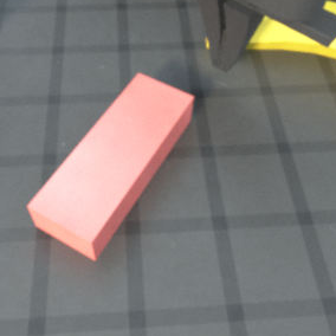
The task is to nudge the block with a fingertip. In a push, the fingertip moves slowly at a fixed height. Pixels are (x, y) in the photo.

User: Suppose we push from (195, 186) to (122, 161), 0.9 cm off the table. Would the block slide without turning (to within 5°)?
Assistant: Yes
